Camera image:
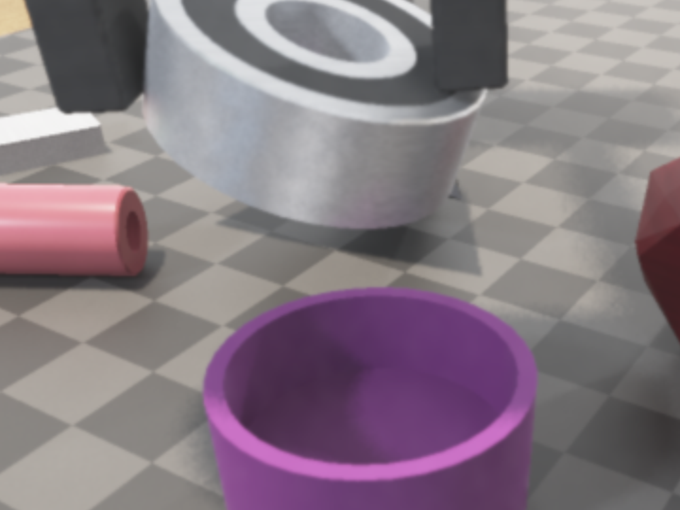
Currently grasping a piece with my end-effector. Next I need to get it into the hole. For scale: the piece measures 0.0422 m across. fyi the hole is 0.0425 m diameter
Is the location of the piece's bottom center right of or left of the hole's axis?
Left
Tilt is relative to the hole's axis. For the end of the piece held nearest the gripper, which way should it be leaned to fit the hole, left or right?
left
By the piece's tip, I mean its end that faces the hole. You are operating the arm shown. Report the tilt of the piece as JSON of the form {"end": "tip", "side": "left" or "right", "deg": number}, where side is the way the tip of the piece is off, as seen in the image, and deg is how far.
{"end": "tip", "side": "left", "deg": 17}
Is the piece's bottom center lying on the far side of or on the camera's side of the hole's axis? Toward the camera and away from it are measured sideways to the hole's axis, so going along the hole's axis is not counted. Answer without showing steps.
Far side
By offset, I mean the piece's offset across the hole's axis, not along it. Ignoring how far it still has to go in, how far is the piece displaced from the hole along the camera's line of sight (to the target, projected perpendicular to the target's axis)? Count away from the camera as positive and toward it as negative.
+14.7 mm
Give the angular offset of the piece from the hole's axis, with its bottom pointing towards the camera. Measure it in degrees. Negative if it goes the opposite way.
-8
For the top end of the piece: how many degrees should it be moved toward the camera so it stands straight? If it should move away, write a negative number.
-8°
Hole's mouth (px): [371, 369]
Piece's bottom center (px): [306, 135]
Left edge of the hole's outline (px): [223, 380]
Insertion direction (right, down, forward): [-0.01, 0.77, 0.64]
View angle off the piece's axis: 63°
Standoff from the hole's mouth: 2.92 cm
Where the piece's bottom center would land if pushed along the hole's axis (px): [324, 319]
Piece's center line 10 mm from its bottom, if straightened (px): [298, 57]
